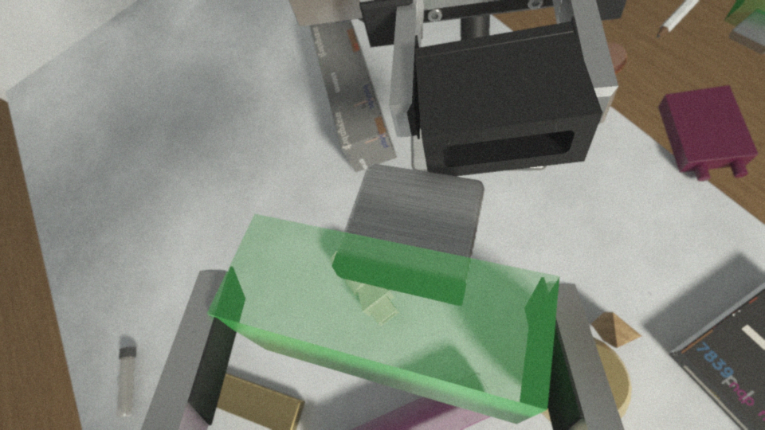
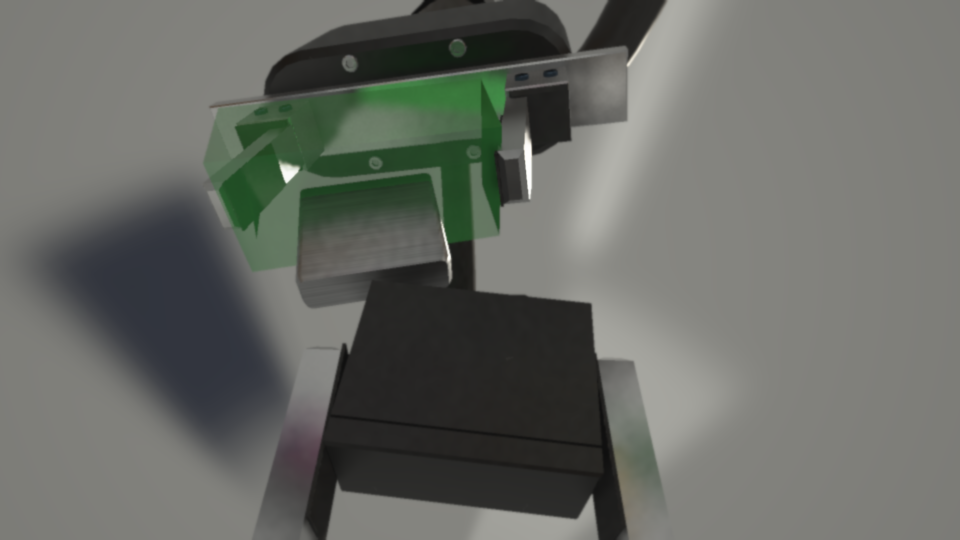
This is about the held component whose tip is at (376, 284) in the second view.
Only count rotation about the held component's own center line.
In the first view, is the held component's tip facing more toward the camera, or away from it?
away

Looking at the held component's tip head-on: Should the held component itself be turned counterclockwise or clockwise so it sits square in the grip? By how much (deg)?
counterclockwise, 9°

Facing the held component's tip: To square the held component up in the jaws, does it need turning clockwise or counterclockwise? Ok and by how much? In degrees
counterclockwise, 9°

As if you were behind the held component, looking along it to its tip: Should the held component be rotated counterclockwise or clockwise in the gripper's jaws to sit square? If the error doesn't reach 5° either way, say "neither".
clockwise
